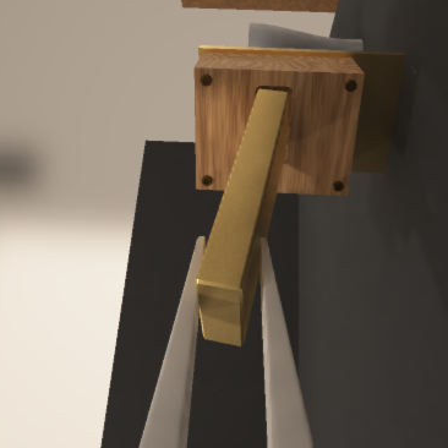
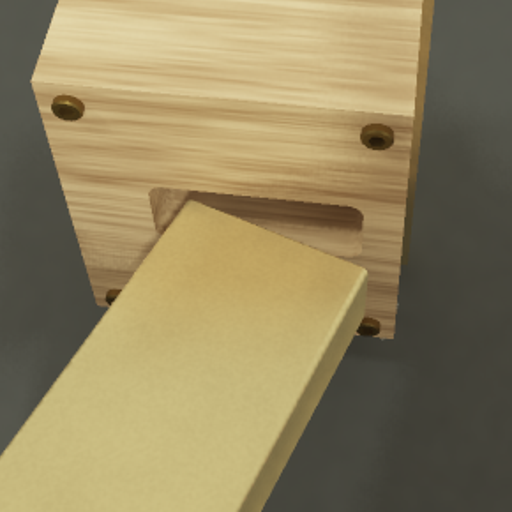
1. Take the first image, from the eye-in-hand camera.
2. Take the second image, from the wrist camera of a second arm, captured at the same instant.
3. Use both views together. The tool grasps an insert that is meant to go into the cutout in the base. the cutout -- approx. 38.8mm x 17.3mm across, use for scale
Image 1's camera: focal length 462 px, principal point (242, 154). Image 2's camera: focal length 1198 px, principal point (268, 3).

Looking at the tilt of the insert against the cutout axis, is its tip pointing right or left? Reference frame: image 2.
right
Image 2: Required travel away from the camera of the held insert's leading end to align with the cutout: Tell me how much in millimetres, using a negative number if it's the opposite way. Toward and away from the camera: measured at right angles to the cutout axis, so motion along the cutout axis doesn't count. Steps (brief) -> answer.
Image 2: tip at (276, 255), cutout at (256, 222)
Image 1: tip at (272, 121), cutout at (272, 126)
Let g be the gap along the axis, d the offset away from image 2's camera, and s the offset to the right in image 2
s ≈ 4.5 mm
In image 2 it looks 5.1 mm out along the axis: 0.86 g + 0.51 d - 0.01 s = 5.1
In image 1 it looks 0.3 mm across the axis (right is positive): 0.98 d + 0.22 s = 0.3
Solving: g = 6.4 mm, d = -0.7 mm
=> 0.7
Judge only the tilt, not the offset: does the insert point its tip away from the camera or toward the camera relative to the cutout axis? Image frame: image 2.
away
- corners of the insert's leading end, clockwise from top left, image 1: (259, 89), (287, 92), (284, 150), (259, 147)
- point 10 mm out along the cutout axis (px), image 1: (272, 134)
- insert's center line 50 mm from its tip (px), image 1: (250, 202)
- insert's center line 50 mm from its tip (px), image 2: (127, 492)
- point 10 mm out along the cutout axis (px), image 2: (247, 271)
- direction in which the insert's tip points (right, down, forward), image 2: [0.45, -0.56, 0.70]
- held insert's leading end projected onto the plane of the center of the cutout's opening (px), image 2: (281, 224)
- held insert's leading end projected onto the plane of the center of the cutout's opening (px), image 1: (272, 116)
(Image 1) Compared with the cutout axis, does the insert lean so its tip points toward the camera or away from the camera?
toward
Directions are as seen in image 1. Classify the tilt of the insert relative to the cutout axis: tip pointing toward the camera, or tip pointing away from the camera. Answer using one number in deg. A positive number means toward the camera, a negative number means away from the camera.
18
